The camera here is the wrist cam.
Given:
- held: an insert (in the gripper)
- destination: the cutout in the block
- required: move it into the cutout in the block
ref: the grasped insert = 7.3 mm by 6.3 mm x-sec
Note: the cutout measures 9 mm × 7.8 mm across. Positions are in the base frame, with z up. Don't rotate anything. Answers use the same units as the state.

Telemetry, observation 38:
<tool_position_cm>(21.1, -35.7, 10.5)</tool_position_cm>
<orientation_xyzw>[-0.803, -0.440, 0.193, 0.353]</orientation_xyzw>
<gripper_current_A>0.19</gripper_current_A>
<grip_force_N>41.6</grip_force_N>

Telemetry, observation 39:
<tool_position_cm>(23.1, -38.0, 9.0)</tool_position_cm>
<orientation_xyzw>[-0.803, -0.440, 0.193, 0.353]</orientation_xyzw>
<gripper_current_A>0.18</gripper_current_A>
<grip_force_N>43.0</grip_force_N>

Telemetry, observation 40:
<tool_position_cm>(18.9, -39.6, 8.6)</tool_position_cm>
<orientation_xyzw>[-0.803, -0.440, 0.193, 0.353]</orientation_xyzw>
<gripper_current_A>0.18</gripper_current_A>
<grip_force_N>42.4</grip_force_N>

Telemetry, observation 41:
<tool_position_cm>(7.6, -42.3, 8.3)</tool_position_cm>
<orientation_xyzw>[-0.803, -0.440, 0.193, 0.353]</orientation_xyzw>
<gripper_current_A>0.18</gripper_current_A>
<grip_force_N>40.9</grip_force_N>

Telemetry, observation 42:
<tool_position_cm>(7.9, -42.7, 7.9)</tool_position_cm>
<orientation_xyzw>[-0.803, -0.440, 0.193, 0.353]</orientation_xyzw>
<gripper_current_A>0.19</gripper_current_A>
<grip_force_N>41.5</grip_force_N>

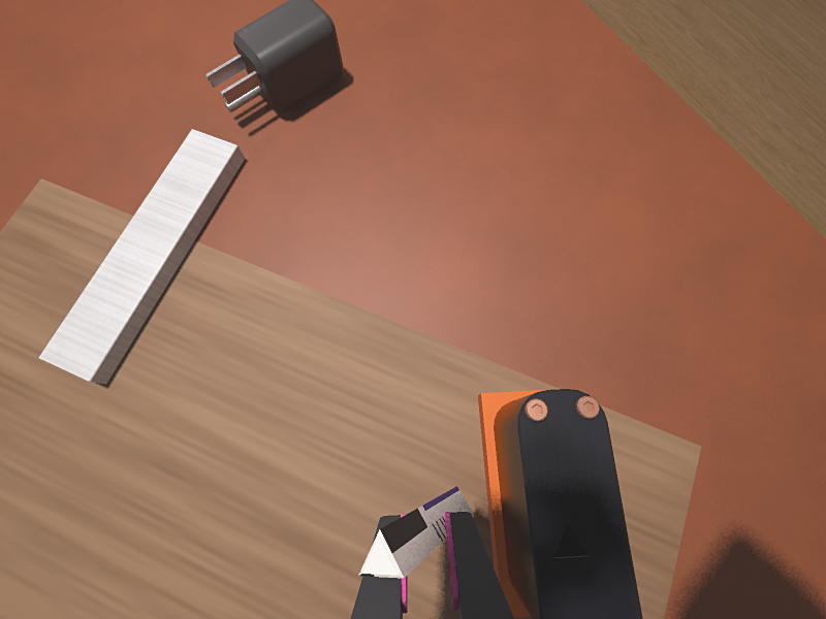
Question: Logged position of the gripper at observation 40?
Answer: (18.9, -39.6, 8.6)
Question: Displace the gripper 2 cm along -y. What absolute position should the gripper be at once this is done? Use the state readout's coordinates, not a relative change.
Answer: (7.9, -44.7, 7.9)
